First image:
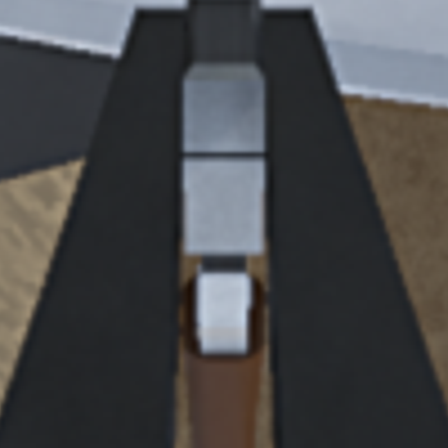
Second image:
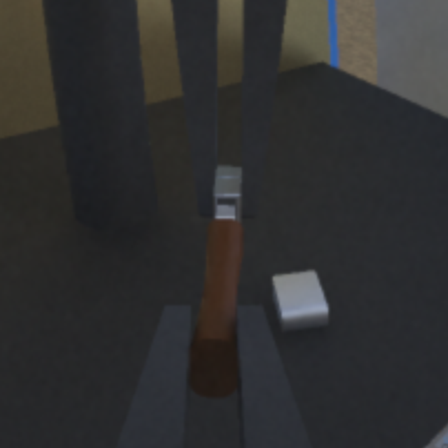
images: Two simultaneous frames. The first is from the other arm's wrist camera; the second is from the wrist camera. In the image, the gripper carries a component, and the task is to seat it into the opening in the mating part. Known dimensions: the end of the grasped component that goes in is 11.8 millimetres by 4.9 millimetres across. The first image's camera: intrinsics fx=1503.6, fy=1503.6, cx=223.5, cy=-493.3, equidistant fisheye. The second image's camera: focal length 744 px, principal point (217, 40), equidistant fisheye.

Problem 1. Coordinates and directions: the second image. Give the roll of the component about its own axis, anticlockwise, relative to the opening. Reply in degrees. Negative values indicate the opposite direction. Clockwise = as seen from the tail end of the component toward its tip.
0
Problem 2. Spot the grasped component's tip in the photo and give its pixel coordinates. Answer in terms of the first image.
(224, 238)
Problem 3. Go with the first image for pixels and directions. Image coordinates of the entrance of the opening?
(224, 209)
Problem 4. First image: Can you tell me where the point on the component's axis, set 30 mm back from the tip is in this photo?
(223, 415)
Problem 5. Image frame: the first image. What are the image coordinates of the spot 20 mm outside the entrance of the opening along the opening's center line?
(224, 336)
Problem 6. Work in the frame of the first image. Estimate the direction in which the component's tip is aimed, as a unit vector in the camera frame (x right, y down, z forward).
[0.00, -0.97, -0.26]
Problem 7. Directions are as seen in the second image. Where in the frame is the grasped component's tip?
(226, 224)
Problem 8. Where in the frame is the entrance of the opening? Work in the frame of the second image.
(226, 217)
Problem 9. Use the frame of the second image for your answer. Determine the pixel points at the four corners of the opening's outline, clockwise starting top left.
(217, 198), (236, 198), (235, 237), (217, 236)
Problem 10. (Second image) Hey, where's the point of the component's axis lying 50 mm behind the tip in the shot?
(218, 317)
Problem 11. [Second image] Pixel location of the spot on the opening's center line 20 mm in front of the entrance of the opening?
(224, 248)
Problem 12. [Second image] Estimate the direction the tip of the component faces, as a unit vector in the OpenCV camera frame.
[0.05, -0.18, 0.98]
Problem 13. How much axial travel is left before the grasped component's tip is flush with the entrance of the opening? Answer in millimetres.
4.4 mm
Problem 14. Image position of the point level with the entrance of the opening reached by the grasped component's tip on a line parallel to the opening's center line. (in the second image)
(227, 217)
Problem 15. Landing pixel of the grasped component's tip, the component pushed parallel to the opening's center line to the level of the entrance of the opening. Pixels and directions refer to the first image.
(224, 209)
